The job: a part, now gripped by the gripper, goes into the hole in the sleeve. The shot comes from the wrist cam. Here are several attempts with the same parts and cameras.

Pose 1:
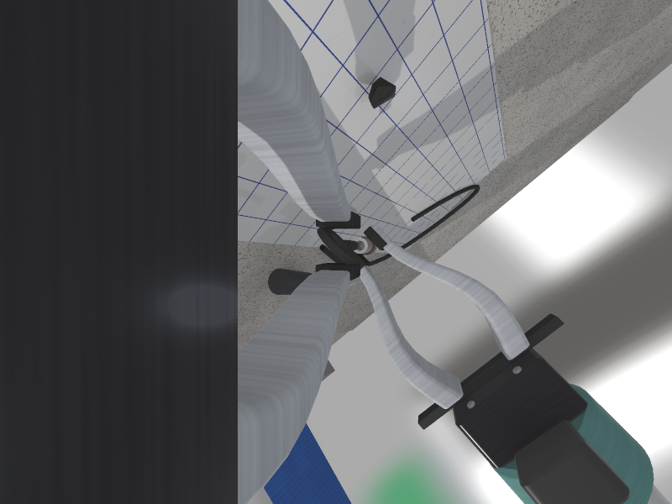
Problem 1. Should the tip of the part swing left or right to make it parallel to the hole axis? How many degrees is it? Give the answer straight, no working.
Right, 0.1 deg
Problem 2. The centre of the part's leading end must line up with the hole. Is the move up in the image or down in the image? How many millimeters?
0.0 mm
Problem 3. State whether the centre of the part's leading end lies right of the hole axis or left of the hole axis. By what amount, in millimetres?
0.0 mm
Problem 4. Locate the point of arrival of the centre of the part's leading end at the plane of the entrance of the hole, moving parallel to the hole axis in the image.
(359, 245)
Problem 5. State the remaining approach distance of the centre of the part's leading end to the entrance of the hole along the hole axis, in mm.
Can't tell exactly when looking along the axis: about 7 to 28 mm. A look from the side would help.

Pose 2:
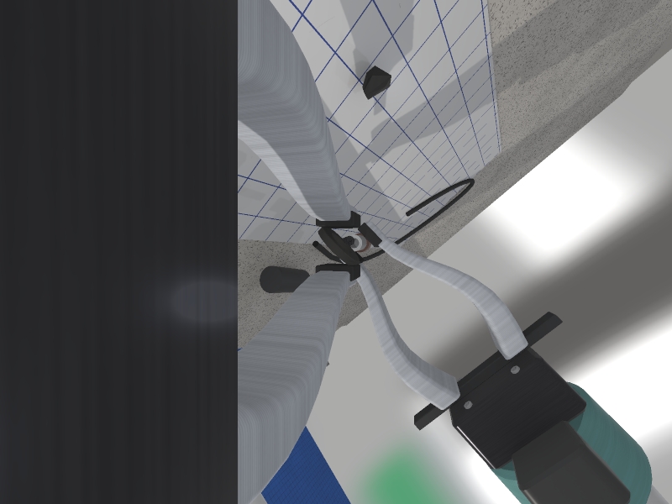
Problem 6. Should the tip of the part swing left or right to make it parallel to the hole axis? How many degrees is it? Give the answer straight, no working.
Right, 3.4 deg
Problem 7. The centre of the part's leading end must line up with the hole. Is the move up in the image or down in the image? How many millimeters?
Down, 1.6 mm
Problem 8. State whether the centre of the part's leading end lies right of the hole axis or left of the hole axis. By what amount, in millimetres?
Left, 0.2 mm
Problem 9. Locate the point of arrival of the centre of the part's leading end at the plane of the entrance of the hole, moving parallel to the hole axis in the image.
(353, 240)
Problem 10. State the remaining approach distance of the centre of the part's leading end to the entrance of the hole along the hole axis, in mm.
Can't tell exactly when looking along the axis: about 0 to 20 mm. A look from the side would help.

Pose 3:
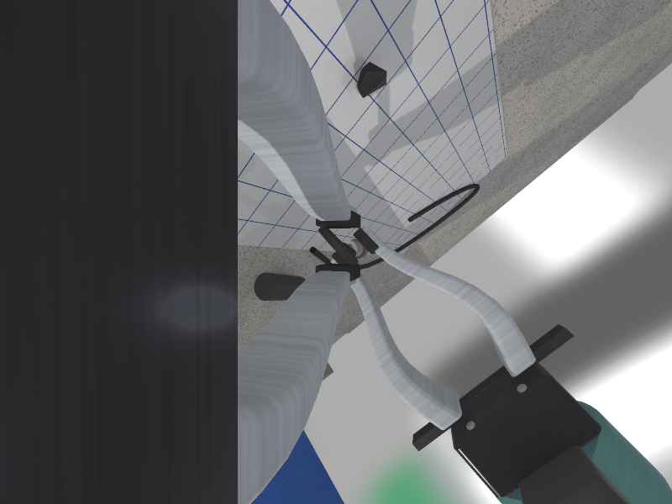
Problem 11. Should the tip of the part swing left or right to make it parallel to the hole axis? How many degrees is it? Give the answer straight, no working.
Right, 2.1 deg
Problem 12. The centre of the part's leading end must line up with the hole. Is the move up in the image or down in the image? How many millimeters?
Up, 2.7 mm
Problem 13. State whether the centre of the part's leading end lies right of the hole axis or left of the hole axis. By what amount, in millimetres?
Right, 2.1 mm
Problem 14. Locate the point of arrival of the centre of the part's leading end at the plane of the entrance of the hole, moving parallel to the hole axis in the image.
(352, 253)
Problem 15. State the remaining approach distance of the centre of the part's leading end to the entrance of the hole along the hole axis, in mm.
Can't tell exactly when looking along the axis: about 0 to 8 mm. A look from the side would help.

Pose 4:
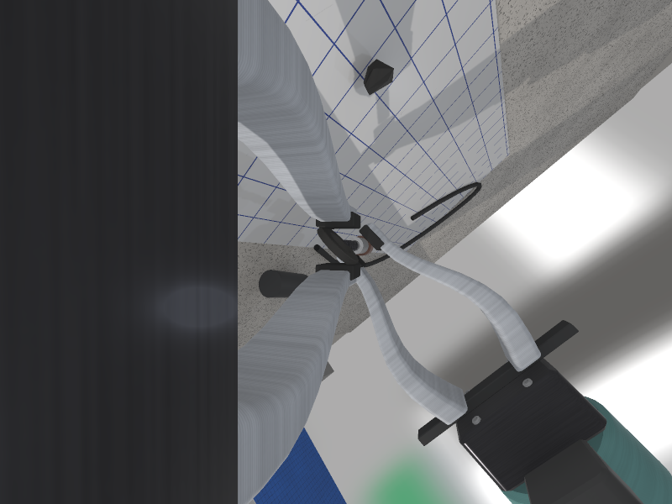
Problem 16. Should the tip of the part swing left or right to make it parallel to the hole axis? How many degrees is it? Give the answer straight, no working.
0.0 deg
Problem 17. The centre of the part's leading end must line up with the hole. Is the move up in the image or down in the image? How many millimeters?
0.0 mm
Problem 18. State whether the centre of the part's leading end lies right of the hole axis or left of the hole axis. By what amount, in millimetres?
0.0 mm
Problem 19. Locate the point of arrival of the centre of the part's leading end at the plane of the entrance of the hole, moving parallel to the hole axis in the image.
(354, 245)
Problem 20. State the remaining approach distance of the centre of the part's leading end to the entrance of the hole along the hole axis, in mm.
Can't tell exactly when looking along the axis: about 0 to 10 mm. A look from the side would help.

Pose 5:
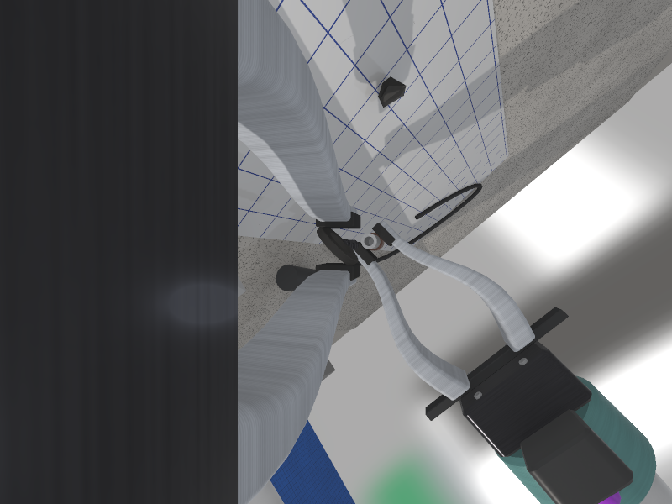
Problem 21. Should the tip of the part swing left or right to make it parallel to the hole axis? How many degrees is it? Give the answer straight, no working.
Left, 0.6 deg
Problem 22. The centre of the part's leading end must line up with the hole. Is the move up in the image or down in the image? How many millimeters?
Up, 2.6 mm
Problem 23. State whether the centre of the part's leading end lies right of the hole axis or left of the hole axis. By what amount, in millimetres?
Left, 4.7 mm
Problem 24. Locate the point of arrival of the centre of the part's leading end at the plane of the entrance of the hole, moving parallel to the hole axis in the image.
(361, 245)
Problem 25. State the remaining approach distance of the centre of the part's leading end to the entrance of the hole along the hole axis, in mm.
Can't tell exactly when looking along the axis: about 13 to 35 mm. A look from the side would help.
